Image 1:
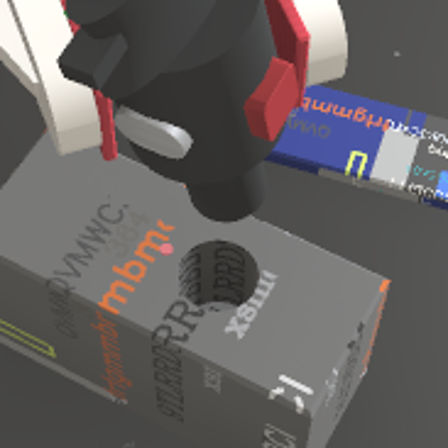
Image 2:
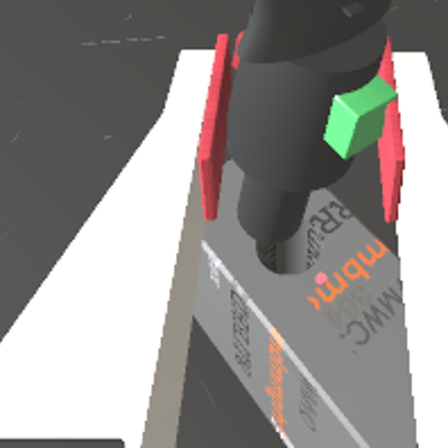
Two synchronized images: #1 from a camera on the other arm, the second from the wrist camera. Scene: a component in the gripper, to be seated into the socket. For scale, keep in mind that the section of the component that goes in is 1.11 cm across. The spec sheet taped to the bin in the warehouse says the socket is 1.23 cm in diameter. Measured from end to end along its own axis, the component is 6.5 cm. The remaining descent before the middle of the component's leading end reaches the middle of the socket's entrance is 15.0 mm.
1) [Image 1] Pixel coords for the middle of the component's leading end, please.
(229, 189)
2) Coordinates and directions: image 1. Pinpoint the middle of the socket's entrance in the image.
(218, 275)
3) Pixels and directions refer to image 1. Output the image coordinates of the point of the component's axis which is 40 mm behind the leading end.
(175, 11)
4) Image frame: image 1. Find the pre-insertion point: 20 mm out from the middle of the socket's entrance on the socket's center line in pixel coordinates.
(219, 201)
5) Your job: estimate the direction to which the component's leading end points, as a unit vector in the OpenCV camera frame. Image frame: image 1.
[0.15, 0.41, 0.90]
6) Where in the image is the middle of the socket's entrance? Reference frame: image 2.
(288, 243)
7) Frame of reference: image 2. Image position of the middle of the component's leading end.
(269, 214)
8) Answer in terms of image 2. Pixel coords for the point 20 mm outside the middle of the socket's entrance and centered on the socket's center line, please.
(289, 172)
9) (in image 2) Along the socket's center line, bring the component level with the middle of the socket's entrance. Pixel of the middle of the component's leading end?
(270, 267)
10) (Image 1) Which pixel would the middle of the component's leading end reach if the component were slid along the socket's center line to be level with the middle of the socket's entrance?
(227, 244)
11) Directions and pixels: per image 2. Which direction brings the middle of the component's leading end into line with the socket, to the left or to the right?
right
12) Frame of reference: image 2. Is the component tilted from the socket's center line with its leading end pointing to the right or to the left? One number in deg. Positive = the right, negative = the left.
-10
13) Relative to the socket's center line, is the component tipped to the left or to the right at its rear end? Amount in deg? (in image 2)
right, 10 deg
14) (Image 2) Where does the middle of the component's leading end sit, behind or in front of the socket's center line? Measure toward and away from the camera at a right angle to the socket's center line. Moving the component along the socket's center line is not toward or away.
in front
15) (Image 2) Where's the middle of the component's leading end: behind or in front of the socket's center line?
in front
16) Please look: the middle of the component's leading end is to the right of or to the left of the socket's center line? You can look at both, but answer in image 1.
right
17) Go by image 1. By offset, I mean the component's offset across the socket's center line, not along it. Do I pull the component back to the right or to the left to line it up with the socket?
left
